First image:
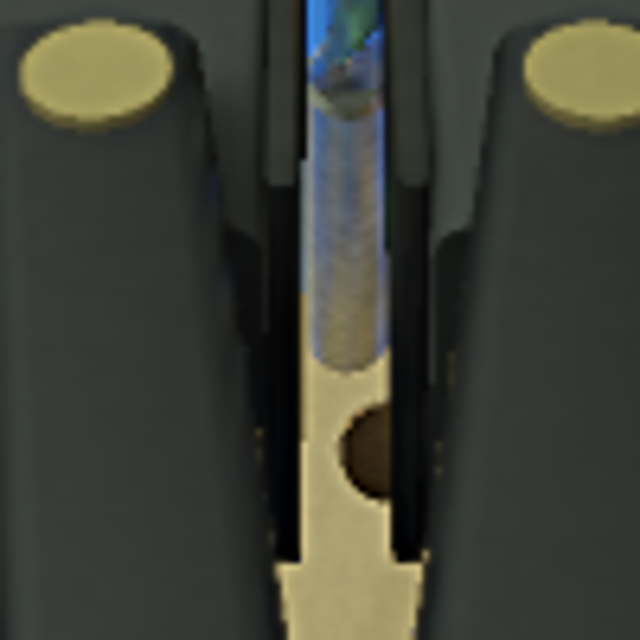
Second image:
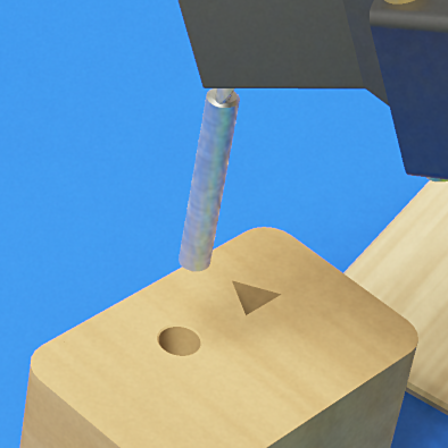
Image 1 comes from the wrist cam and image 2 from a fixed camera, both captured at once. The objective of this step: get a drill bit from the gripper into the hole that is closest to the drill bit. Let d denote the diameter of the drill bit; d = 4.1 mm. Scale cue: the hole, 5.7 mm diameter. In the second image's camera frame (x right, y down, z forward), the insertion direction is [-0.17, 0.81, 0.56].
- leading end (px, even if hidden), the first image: (347, 338)
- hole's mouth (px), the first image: (393, 451)
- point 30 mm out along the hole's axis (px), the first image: (411, 200)
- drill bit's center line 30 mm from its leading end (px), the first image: (349, 42)
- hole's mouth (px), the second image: (179, 339)
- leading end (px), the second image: (194, 263)
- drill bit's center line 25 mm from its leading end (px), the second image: (221, 109)
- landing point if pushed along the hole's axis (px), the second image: (177, 354)
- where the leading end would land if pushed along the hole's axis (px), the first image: (342, 462)
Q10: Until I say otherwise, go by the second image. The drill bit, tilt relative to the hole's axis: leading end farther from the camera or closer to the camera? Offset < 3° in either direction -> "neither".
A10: neither
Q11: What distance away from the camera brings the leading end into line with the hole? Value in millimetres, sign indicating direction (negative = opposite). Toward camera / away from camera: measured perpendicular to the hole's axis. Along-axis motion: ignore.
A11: 2.9
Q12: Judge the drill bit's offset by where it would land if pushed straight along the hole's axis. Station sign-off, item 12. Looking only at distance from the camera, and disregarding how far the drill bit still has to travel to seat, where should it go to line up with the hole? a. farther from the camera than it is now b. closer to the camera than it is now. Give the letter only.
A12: a
